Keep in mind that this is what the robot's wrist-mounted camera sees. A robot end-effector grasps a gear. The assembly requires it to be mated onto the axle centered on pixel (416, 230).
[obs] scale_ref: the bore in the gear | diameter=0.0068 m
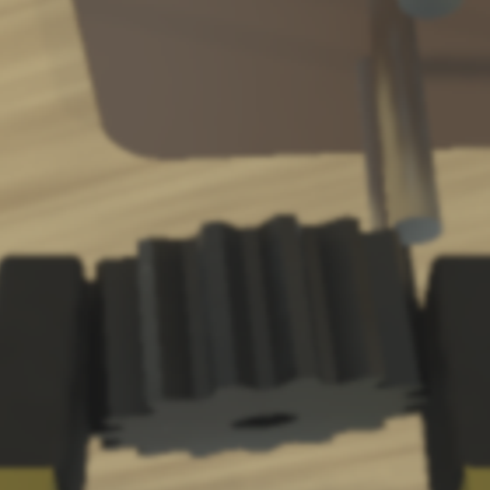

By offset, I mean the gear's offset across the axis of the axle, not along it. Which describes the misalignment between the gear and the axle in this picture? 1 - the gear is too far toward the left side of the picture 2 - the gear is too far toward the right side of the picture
1
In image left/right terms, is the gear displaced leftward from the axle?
Yes
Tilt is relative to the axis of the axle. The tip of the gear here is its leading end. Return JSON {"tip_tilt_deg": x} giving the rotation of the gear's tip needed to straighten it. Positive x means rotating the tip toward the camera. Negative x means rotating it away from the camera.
{"tip_tilt_deg": -13}
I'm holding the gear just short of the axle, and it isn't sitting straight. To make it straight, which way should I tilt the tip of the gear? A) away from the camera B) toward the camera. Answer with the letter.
A
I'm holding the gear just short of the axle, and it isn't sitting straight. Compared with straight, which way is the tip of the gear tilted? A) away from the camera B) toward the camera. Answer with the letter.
B
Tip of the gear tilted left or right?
Left
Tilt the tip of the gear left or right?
Right
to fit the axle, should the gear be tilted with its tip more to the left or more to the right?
right
